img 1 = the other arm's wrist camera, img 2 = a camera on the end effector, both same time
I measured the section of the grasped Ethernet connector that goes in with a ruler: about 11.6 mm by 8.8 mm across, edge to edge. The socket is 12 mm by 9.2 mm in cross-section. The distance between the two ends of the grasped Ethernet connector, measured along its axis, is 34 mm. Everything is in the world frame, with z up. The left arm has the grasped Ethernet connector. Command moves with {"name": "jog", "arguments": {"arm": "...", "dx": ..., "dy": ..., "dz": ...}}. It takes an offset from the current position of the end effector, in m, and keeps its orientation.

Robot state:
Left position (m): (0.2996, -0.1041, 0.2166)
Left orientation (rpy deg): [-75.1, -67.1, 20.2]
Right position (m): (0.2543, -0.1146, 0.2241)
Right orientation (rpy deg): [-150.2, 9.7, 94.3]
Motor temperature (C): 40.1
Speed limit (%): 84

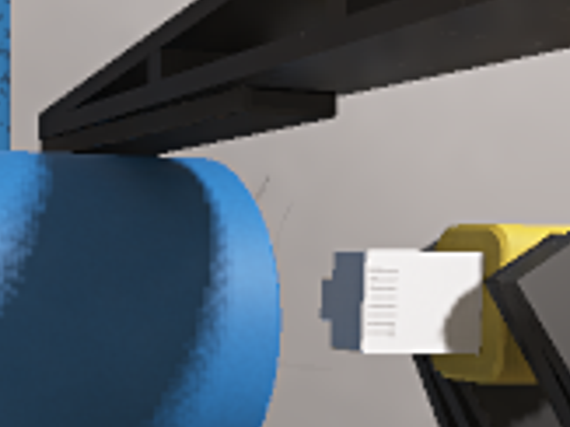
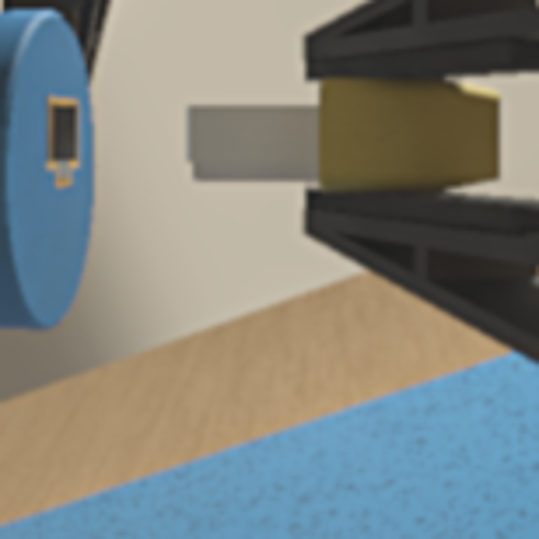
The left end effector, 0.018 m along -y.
{"name": "jog", "arguments": {"arm": "left", "dx": 0.0000, "dy": -0.0180, "dz": 0.0000}}
